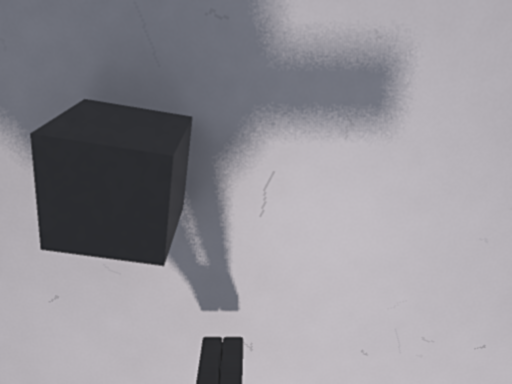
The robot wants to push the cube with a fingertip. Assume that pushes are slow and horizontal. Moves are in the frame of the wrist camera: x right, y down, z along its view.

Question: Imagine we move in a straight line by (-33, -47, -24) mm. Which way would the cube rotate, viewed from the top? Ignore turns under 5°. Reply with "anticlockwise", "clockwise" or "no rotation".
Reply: clockwise
